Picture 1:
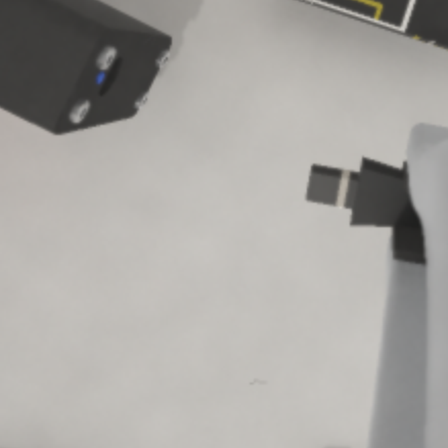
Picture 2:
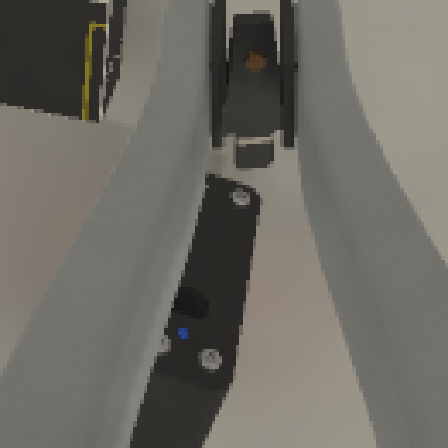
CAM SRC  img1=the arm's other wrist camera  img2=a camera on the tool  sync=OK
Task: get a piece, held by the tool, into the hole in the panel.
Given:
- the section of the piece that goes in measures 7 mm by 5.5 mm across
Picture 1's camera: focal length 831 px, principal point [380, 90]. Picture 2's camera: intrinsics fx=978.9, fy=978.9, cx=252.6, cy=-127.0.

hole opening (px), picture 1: [110, 76]
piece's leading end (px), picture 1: [308, 182]
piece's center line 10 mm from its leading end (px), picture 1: [362, 191]
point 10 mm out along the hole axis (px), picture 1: [160, 101]
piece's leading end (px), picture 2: [253, 160]
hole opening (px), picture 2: [189, 304]
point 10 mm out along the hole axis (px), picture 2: [202, 271]
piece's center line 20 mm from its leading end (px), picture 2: [253, 71]
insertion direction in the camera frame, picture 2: [-0.28, 0.83, 0.48]
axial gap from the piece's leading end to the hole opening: 40.7 mm
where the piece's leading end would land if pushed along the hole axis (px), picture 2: [195, 303]
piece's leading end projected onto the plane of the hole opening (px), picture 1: [109, 82]
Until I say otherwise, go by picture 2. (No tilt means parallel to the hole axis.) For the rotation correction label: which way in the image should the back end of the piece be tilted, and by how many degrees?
Right, 16°
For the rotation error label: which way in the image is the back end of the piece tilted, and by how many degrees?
Left, 16°
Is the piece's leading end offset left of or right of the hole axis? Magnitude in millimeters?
1.1 mm right
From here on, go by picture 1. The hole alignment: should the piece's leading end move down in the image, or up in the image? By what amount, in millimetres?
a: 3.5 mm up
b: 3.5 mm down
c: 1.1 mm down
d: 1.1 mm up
d
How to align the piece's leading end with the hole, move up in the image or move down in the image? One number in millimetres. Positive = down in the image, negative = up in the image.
-1.1
